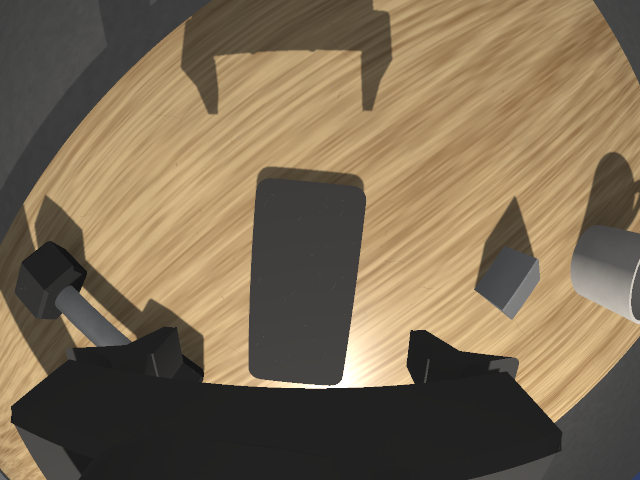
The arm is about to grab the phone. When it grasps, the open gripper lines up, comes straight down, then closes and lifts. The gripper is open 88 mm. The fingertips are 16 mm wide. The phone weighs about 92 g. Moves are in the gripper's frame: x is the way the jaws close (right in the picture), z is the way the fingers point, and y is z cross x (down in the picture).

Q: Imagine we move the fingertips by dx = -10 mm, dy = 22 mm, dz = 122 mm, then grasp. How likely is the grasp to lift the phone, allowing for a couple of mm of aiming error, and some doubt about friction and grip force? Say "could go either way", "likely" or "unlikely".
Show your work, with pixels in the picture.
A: Open fingertips: [233, 294] and [349, 295]
Their height above the table: 3 mm
Way in: a finger hits the phone at [350, 308].
Answer: unlikely
